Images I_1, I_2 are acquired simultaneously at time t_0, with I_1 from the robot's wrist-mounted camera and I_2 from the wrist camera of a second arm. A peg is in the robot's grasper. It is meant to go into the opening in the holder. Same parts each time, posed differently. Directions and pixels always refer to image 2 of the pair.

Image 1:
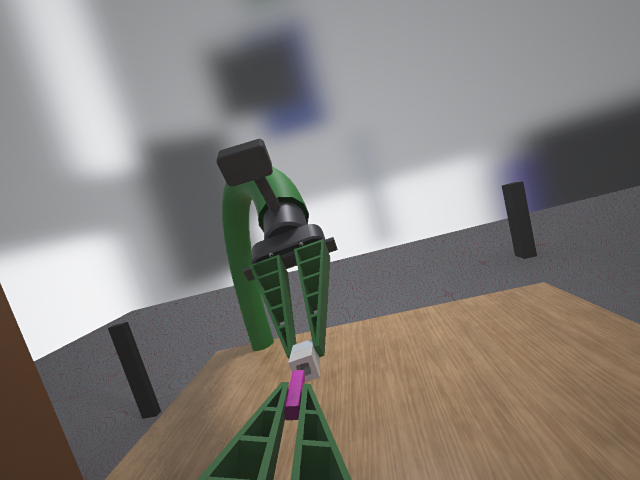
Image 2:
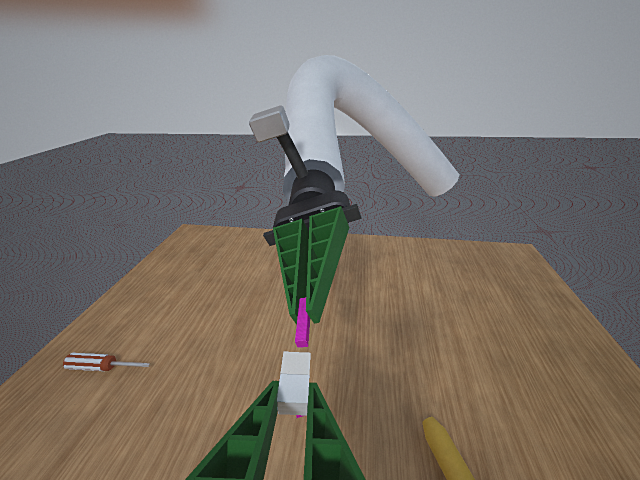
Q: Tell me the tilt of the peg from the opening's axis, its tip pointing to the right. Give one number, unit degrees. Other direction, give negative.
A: -1
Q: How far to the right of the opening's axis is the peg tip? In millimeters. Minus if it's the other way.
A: 2.0
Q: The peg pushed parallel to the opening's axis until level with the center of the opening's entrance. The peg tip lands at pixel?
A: (300, 357)
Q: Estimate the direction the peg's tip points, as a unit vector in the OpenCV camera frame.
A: [-0.03, 0.61, -0.80]

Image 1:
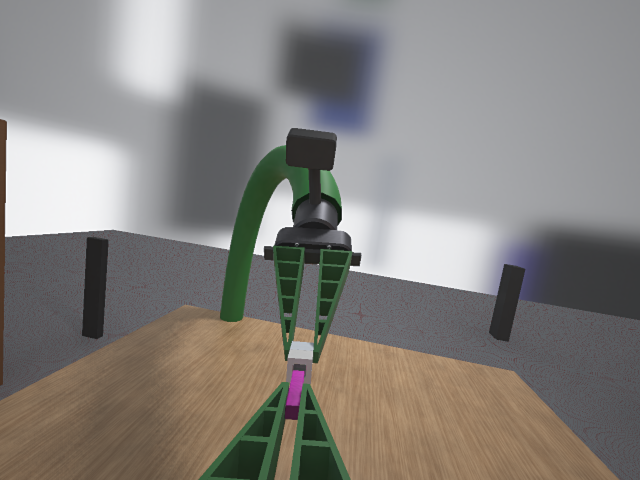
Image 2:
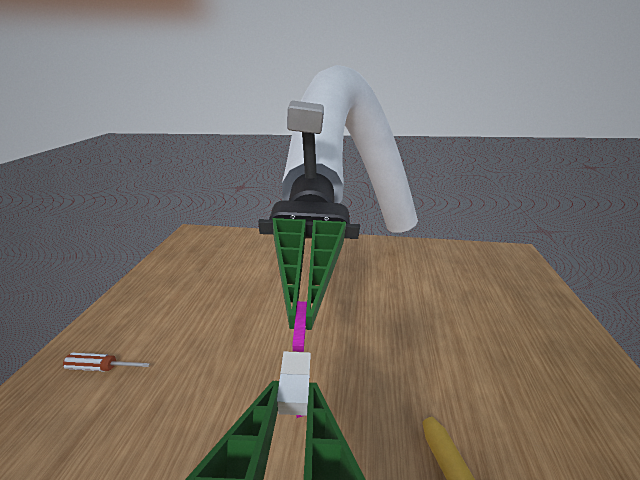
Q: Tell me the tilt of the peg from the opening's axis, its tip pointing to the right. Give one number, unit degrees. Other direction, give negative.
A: 0
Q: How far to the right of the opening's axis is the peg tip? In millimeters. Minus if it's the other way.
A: 0.0
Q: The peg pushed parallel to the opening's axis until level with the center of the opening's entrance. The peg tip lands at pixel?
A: (297, 359)
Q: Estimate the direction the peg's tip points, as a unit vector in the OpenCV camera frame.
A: [-0.02, 0.61, -0.79]

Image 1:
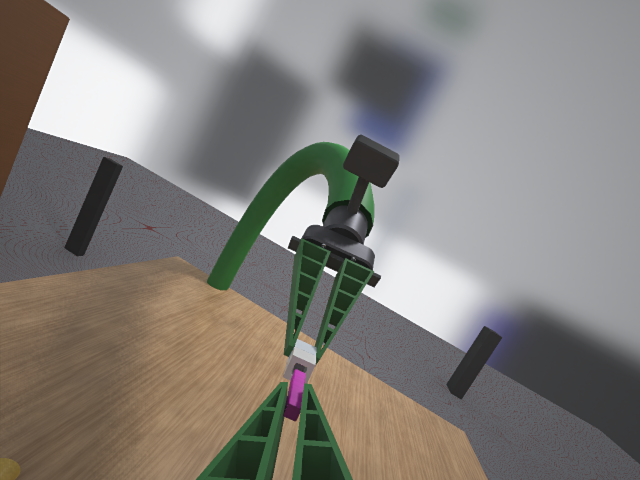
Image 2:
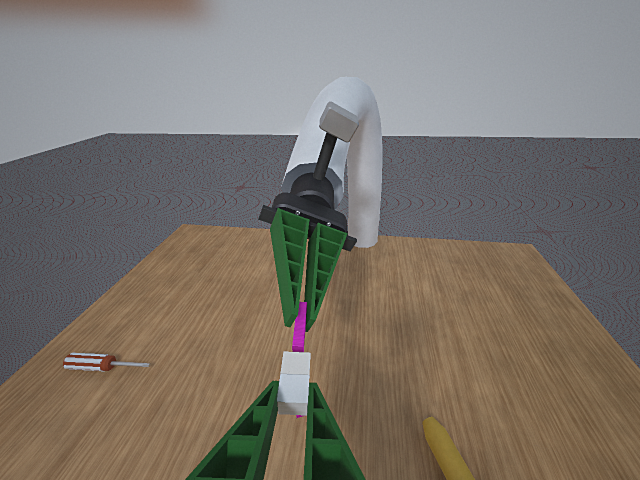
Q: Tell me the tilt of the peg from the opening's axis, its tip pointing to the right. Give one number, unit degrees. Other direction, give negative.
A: 0
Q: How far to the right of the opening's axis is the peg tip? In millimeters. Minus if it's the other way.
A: 0.0
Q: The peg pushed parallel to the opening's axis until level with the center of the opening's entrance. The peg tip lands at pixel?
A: (297, 359)
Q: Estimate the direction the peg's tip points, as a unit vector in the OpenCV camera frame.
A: [-0.02, 0.61, -0.79]
